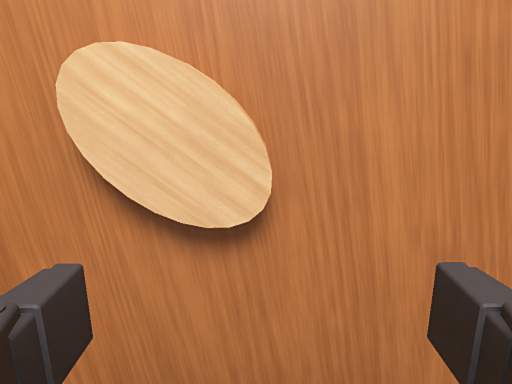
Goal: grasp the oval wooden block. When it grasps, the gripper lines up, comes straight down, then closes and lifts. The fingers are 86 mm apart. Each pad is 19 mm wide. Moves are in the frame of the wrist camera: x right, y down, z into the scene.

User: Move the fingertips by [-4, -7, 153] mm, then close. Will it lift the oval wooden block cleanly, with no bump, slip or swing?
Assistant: No

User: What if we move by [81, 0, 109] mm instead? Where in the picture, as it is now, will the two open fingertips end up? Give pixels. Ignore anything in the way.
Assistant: [325, 242] and [482, 241]

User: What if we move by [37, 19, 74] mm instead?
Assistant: [244, 293] and [433, 293]

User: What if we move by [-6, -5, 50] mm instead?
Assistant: [132, 251] and [352, 250]

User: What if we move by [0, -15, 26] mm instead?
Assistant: [126, 232] and [391, 231]

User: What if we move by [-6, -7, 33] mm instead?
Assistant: [114, 253] and [365, 252]

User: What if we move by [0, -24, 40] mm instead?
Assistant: [139, 202] and [377, 201]
